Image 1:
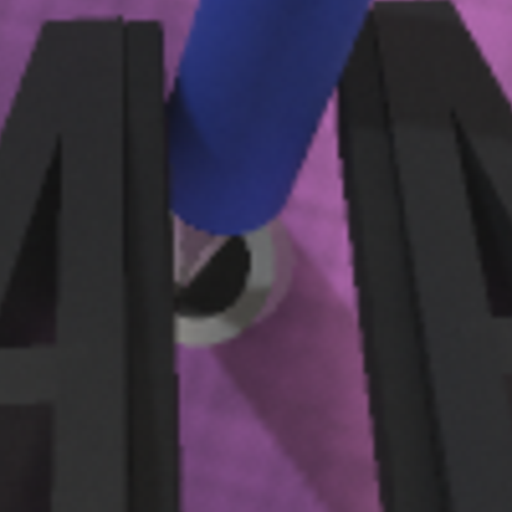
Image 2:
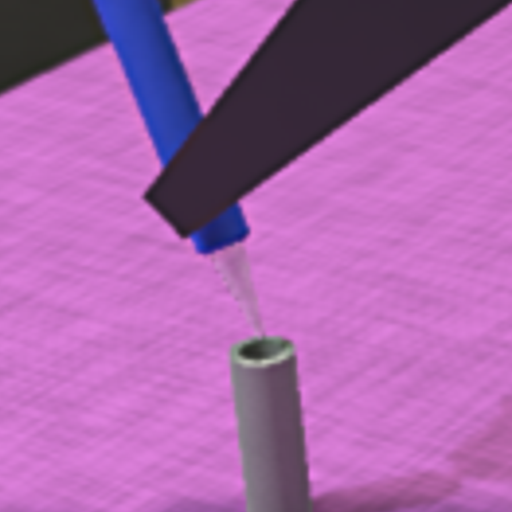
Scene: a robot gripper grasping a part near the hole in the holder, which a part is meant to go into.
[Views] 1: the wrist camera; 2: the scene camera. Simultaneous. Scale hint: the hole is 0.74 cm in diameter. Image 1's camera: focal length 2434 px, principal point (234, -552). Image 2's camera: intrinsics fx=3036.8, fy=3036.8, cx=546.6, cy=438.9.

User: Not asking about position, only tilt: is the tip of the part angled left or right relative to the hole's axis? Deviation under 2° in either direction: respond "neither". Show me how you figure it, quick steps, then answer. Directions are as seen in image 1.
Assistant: Tip at (182, 276)
30 mm back along its center line: (260, 63)
If it were straight, that would be at (137, 283)
The difference has a component of 117.3 px right
At about 17.24 px/mm, that's 117.3 / 17.24 = 6.8 mm
Its tail end leans asin(6.8 / 30) = 13° that way, so its tip points left
Final answer: left
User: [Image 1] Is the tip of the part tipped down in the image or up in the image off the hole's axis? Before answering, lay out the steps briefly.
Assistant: Tip at (182, 276)
30 mm back along its center line: (260, 63)
If it were straight, that would be at (137, 283)
The difference has a component of 221.2 px up in the image
At about 18.03 px/mm, that's 221.2 / 18.03 = 12.3 mm
Its tail end leans asin(12.3 / 30) = 24° that way, so its tip points down in the image
Final answer: down
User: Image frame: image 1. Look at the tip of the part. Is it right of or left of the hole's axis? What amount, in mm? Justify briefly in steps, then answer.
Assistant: Tip at (182, 276), hole at (197, 263)
Gap along the axis ≈ 2.5 mm
Pushed straight in, it lands at (185, 275)
Its miss has a component of 11.6 px left
Scale that way ≈ 14.41 px/mm
Offset = 11.6 / 14.41 = 0.8 mm
Final answer: 0.8 mm left
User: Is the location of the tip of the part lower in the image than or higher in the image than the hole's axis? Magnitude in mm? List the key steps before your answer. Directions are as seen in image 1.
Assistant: Tip at (182, 276), hole at (197, 263)
Gap along the axis ≈ 2.5 mm
Pushed straight in, it lands at (185, 275)
Its miss has a component of 12.7 px down in the image
Scale that way ≈ 15.26 px/mm
Offset = 12.7 / 15.26 = 0.8 mm
Final answer: 0.8 mm lower
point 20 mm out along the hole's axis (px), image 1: (171, 265)
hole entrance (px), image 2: (261, 350)
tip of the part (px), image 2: (262, 339)
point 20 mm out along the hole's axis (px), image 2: (248, 235)
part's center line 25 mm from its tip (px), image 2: (203, 191)
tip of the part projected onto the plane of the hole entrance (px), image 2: (264, 353)
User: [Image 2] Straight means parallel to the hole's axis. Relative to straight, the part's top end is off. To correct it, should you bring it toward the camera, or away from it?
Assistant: toward
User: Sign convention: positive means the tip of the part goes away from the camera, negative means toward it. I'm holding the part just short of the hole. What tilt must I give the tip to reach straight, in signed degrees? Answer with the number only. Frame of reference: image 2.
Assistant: 24
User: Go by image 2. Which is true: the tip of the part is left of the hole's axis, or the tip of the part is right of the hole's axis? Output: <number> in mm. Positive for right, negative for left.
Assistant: 0.4
